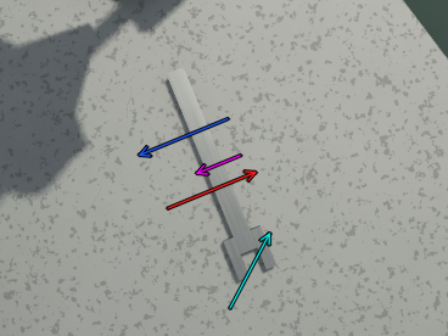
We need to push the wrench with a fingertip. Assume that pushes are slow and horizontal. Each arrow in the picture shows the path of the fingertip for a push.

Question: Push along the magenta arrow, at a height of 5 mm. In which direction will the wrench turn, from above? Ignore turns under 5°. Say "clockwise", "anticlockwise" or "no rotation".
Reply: anticlockwise

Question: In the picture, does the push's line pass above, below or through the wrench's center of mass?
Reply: Above it

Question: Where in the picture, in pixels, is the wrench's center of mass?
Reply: (220, 180)

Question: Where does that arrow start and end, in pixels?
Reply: From (240, 155) to (197, 173)
